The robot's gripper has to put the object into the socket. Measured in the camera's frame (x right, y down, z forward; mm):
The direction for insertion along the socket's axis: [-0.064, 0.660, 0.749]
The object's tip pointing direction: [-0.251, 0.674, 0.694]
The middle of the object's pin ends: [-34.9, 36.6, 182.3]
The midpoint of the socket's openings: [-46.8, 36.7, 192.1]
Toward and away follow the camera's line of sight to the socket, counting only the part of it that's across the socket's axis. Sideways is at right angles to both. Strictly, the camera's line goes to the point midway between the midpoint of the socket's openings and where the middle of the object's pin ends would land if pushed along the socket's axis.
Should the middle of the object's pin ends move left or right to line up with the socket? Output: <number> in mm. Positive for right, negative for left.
-9.0
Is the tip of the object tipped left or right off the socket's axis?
left
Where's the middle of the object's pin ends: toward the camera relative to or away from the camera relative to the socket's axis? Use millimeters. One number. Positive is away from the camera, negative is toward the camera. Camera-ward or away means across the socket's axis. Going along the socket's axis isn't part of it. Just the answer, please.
-9.6
